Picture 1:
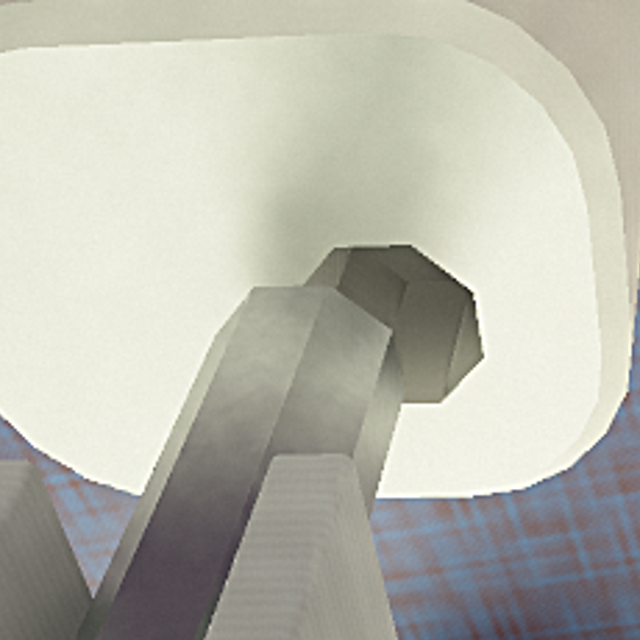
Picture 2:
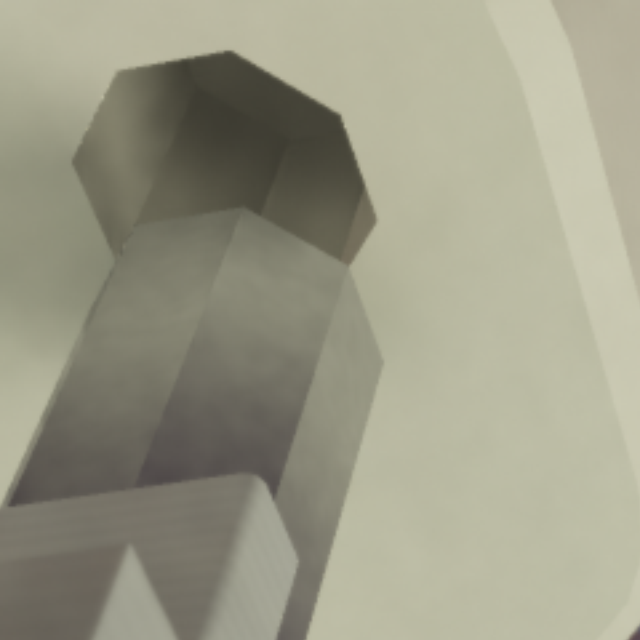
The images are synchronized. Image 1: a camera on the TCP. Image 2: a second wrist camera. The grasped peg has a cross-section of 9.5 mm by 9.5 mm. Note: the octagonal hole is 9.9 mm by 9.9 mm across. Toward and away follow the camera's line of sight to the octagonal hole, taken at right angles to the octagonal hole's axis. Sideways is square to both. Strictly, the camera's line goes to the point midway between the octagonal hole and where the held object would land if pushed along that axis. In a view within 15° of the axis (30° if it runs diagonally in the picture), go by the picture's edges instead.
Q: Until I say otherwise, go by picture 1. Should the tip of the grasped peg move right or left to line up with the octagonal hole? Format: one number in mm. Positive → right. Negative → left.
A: 3.3
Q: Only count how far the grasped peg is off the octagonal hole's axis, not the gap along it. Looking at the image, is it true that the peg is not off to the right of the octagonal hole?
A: Yes
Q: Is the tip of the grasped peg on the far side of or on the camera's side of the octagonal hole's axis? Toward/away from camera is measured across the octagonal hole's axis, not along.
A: Far side
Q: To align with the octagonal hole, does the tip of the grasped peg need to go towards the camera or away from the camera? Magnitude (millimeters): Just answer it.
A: 1.6 mm towards
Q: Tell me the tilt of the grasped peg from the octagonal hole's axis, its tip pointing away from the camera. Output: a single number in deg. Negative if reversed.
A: 0
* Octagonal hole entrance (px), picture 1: (389, 328)
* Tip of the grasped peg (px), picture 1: (311, 365)
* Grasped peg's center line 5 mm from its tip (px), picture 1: (290, 420)
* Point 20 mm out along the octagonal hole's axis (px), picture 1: (314, 567)
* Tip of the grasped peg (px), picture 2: (238, 335)
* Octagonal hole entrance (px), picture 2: (225, 191)
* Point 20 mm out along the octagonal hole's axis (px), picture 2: (81, 544)
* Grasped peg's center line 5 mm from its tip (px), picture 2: (207, 417)
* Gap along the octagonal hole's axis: 3.6 mm
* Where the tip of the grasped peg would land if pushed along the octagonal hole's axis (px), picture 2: (258, 280)
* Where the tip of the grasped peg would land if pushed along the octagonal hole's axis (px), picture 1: (324, 328)
